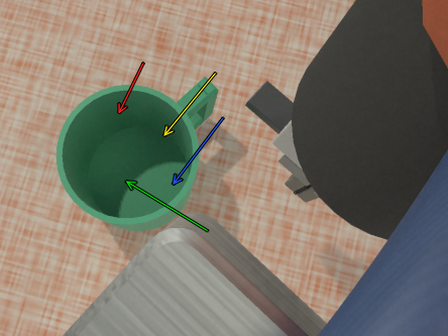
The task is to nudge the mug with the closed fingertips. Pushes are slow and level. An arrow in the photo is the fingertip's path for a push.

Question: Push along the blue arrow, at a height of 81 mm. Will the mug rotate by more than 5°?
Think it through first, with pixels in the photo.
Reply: The push goes from (222, 118) to (173, 183).
In the photo, it goes mostly down.
The center of mass is at (141, 162). Projected to the push's height, it's at (136, 147).
The push's line passes right of the center of mass.
Pushing down, right of the center of mass, turns it clockwise.
Answer: Yes
